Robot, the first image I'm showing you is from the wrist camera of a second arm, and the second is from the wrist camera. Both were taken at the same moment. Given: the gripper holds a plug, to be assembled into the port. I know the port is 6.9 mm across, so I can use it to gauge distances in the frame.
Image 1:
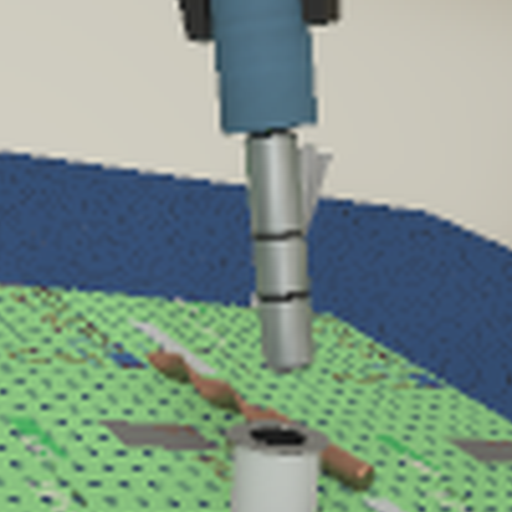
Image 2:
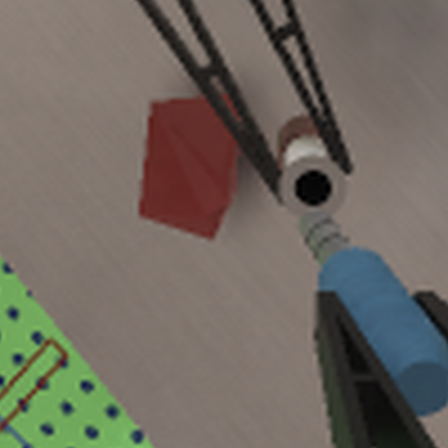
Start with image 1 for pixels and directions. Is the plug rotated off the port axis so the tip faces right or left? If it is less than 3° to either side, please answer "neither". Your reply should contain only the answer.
right
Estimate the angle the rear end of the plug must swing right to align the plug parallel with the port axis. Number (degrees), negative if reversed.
8
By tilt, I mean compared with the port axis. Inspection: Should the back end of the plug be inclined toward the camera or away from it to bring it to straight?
The back end should be inclined 7° toward the camera.
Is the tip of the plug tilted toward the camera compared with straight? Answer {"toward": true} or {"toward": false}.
{"toward": true}
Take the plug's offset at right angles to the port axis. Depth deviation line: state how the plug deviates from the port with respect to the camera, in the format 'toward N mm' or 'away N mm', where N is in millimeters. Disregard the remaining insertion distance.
away 5 mm
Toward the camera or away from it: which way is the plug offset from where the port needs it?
Away
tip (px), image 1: [289, 369]
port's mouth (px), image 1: [277, 437]
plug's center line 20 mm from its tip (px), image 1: [276, 210]
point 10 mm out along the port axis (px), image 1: [283, 359]
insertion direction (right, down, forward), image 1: [0.00, 0.97, 0.25]
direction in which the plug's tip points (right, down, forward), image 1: [0.11, 0.99, 0.10]
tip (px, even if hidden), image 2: [315, 223]
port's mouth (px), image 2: [313, 188]
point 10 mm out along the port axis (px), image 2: [314, 198]
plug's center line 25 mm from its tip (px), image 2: [346, 271]
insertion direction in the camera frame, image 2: [0.18, -0.16, 0.97]
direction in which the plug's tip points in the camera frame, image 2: [0.01, -0.24, 0.97]
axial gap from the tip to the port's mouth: 7 mm
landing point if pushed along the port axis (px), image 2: [313, 214]
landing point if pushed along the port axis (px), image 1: [285, 425]
